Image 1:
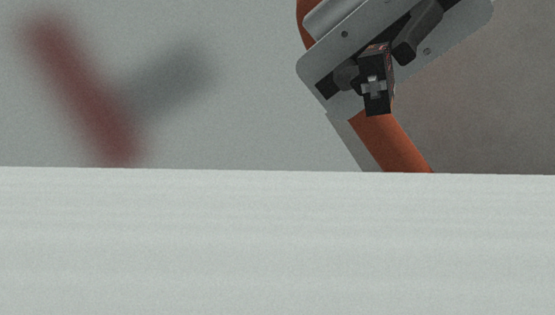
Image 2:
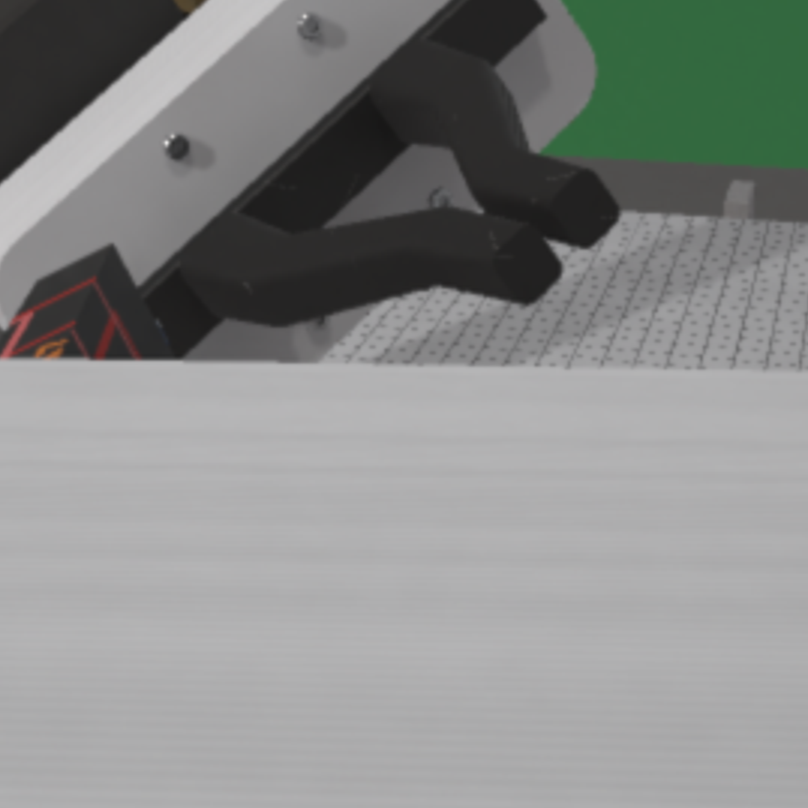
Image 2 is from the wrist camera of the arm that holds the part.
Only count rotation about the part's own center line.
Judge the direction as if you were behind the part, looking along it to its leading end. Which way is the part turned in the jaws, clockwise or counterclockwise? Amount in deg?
counterclockwise, 27.5°
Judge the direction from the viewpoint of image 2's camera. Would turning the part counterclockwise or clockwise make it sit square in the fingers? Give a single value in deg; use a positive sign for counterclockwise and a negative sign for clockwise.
-27.5
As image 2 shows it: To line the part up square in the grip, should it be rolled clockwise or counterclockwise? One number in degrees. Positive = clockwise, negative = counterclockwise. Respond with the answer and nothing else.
27.5
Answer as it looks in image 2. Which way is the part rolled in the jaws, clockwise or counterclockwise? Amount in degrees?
counterclockwise, 27.5°
